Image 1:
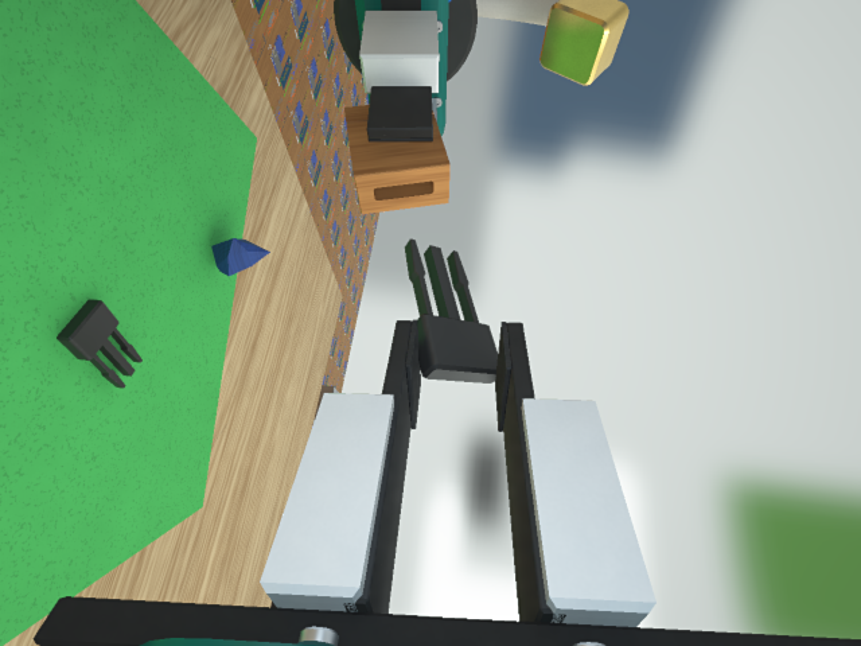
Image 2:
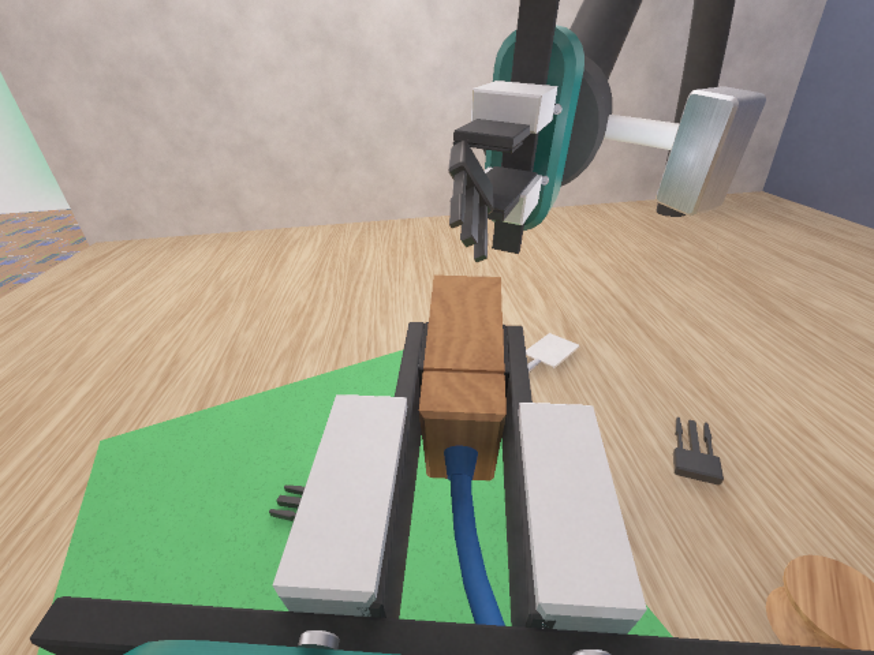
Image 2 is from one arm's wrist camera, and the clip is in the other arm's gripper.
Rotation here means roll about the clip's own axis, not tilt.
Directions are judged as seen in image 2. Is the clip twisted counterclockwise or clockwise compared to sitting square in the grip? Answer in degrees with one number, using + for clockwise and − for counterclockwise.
-33
